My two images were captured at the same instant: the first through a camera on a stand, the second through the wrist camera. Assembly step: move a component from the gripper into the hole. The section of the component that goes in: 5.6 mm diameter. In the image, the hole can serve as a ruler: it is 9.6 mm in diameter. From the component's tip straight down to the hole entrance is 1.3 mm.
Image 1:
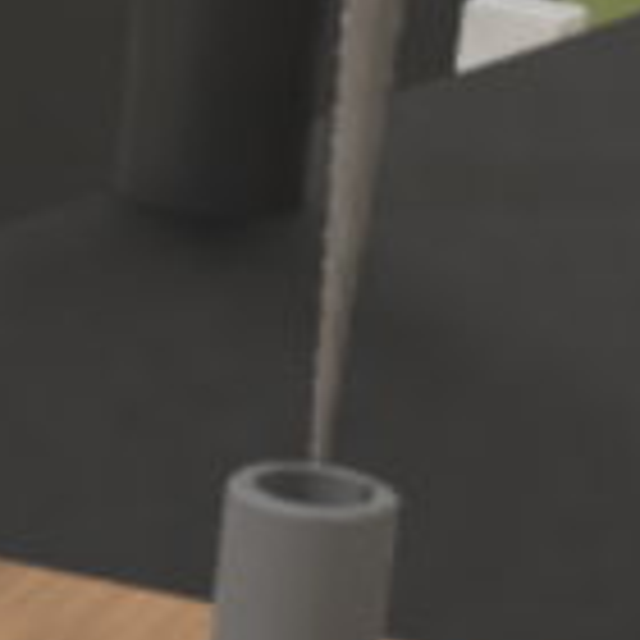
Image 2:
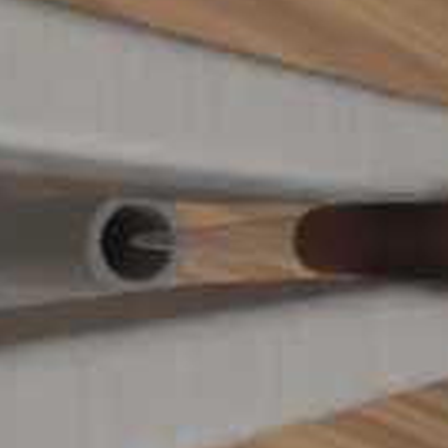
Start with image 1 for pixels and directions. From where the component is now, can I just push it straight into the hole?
Yes. It's lined up and straight, so slide it straight in.
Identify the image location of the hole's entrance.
(314, 488)
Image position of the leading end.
(317, 467)
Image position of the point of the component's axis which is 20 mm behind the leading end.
(348, 211)
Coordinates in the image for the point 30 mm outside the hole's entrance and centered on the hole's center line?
(362, 99)
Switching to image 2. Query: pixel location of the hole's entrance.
(137, 242)
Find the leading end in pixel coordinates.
(134, 240)
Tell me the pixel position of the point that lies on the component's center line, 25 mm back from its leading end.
(217, 240)
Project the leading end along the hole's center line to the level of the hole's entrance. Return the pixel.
(130, 240)
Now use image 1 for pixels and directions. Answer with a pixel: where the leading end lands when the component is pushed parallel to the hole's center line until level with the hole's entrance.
(315, 484)
